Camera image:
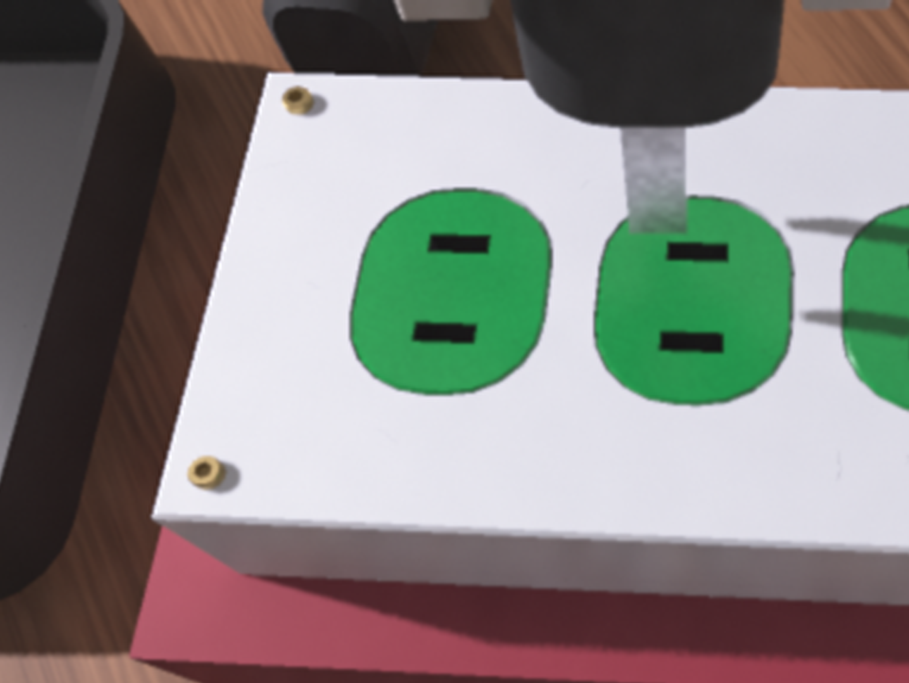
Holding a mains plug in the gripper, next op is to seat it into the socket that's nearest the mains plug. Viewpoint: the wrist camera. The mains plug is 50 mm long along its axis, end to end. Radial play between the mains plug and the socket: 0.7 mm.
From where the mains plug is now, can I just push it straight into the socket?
Not yet. Tilt the mains plug's back end 3 degrees toward the camera, pivoting on its leading end. Roll it 4 degrees clockwise, as seen from its back end. Move the mains plug 3.3 mm right and 8.1 mm toward the camera. Then push it straight in.
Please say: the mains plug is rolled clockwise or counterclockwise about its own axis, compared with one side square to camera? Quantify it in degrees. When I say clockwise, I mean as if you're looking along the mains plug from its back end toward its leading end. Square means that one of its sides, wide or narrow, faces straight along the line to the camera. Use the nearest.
clockwise, 2 degrees
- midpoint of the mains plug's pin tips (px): [658, 185]
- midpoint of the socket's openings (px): [694, 296]
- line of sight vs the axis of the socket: 35 degrees
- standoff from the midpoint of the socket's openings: 9.6 mm
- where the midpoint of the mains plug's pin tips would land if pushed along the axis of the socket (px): [663, 241]
